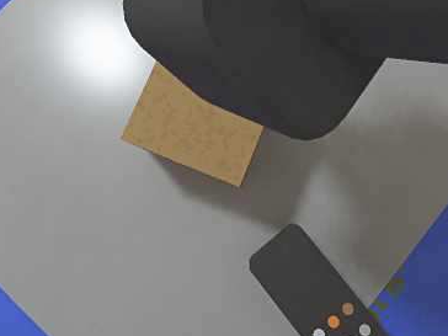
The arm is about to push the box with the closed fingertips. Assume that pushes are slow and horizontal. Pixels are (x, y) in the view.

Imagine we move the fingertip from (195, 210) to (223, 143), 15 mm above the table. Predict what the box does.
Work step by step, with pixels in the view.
In the view, it goes mostly up.
The center of mass is at (206, 123). Projected to the push's height, it's at (208, 127).
The push's line passes right of the center of mass.
Pushing up, right of the center of mass, turns it counterclockwise.
Answer: It slides, and turns counterclockwise by about 30° (seen from above).
